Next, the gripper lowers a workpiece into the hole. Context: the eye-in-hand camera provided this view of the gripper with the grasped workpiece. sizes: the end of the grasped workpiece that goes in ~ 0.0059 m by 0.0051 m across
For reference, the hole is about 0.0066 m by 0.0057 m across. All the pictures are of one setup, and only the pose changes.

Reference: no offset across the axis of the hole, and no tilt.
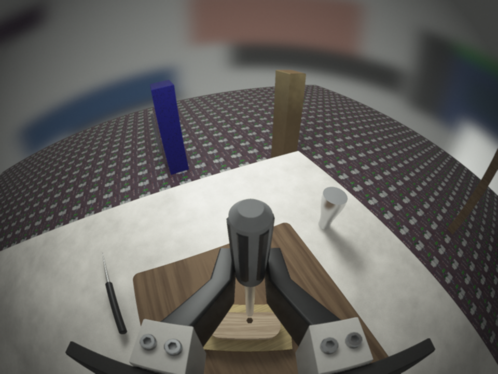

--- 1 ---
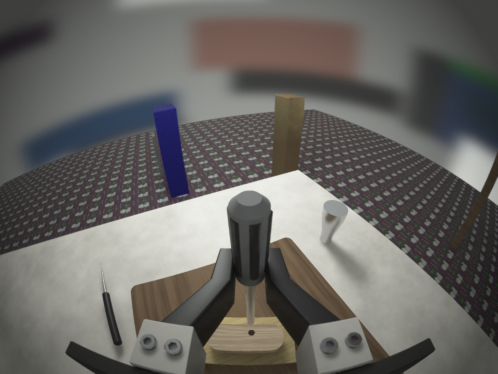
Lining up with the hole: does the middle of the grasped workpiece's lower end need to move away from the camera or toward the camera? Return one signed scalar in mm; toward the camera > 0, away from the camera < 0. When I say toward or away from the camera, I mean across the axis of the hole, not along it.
2.3
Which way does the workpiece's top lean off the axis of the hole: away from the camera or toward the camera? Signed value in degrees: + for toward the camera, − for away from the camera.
2
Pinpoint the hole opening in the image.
(251, 332)
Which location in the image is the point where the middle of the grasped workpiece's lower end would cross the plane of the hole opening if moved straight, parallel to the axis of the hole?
(250, 330)

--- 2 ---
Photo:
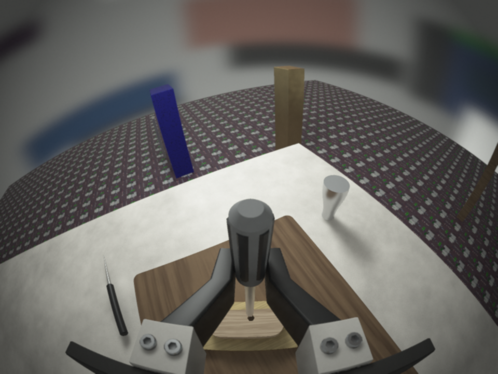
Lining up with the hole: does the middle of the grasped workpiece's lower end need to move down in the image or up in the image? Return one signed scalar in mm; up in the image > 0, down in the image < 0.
0.0
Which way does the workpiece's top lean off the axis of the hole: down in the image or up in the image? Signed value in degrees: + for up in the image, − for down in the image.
0
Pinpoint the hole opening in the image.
(250, 317)
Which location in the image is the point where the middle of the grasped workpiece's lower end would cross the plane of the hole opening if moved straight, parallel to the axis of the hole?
(250, 317)

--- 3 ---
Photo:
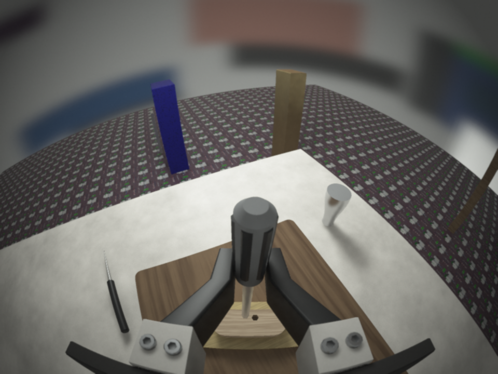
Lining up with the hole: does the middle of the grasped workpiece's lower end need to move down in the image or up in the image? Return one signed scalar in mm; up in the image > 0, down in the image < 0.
3.5
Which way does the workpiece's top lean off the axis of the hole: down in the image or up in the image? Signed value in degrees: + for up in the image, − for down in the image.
1
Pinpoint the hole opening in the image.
(255, 317)
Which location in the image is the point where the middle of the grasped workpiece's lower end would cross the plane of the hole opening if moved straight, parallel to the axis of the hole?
(245, 321)
